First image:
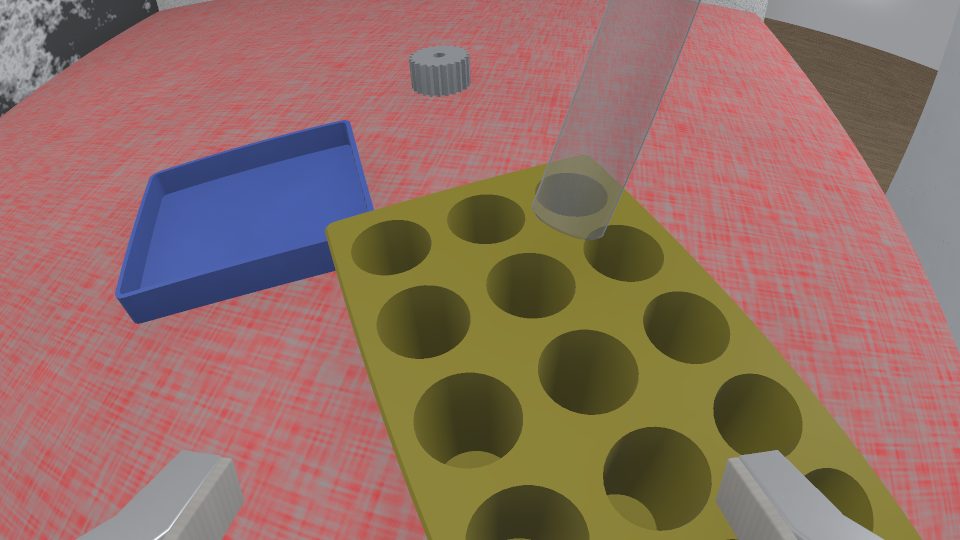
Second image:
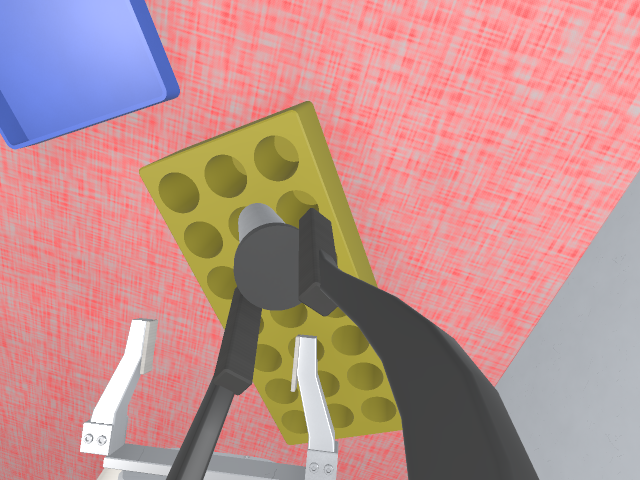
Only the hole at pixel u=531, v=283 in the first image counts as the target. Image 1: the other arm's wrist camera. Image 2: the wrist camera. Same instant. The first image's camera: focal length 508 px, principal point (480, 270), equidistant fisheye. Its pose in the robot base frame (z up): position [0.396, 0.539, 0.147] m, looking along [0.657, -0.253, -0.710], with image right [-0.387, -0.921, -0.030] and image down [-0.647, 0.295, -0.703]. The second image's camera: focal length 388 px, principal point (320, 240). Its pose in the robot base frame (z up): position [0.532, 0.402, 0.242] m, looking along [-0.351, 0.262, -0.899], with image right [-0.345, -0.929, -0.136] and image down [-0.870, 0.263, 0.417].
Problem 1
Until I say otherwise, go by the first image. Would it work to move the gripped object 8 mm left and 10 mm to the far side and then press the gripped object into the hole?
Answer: No. That move goes the wrong way. Tilt the gripped object's back end 16 degrees left and 19 degrees to the near side, pivoting on its leading end. Move the gripped object 8 mm left and 10 mm to the near side. Then slide it straight in.
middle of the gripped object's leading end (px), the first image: (566, 222)
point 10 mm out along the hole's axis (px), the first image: (532, 256)
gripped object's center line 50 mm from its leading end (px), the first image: (640, 39)
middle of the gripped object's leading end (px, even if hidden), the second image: (257, 222)
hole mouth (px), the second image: (248, 226)
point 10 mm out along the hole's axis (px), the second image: (243, 233)
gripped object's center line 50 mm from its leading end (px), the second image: (265, 238)
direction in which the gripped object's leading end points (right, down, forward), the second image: [-0.21, -0.18, 0.96]
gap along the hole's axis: 13 mm
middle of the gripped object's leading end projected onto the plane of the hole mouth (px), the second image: (264, 212)
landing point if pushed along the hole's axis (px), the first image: (562, 259)
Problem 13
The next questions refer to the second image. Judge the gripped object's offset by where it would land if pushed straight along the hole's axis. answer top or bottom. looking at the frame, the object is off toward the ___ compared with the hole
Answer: top
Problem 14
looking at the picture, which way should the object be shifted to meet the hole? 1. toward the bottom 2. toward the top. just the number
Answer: 1
